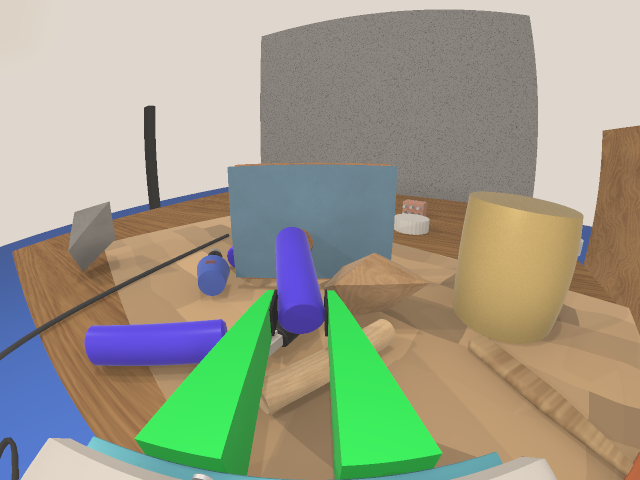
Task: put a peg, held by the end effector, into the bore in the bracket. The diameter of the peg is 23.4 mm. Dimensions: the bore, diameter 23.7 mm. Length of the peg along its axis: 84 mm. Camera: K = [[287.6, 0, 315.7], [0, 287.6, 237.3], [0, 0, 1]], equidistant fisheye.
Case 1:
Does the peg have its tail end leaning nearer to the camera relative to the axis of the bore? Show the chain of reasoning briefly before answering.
Leading end at (291, 240)
50 mm back along its center line: (296, 280)
If it were straight, that would be at (284, 267)
The difference has a component of 10.4 px further from the camera
At about 1.58 px/mm, that's 10.4 / 1.58 = 6.6 mm
Its tail end leans asin(6.6 / 50) = 8° that way, so its leading end points nearer to the camera
Answer: no

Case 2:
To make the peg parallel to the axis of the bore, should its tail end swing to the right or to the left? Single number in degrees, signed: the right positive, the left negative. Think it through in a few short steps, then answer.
Leading end at (291, 240)
50 mm back along its center line: (296, 280)
If it were straight, that would be at (284, 267)
The difference has a component of 14.9 px to the right
At about 1.75 px/mm, that's 14.9 / 1.75 = 8.5 mm
Its tail end leans asin(8.5 / 50) = 10° that way, so its leading end points to the left
Answer: -10

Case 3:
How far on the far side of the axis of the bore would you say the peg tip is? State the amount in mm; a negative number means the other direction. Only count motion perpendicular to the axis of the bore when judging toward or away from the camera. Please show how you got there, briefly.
Leading end at (291, 240), bore at (297, 243)
Gap along the axis ≈ 5.3 mm
Pushed straight in, it lands at (292, 238)
Its miss has a component of 3.9 px nearer to the camera
Scale that way ≈ 1.27 px/mm
Offset = 3.9 / 1.27 = 3.1 mm
Answer: -3.1

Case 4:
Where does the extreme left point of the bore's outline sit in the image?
(281, 239)

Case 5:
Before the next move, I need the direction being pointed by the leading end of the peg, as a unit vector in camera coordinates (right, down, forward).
[-0.14, -0.45, 0.88]

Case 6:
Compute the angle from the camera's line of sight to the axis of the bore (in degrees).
19

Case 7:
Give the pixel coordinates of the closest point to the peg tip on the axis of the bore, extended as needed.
(296, 245)

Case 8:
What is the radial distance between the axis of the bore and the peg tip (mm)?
5.6
